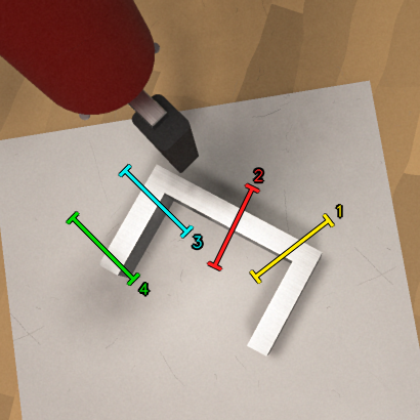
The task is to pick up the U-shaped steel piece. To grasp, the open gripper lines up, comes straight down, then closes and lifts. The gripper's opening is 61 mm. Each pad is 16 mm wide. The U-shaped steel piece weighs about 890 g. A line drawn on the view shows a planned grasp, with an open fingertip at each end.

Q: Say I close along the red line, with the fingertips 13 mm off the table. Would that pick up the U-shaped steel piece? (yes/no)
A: yes
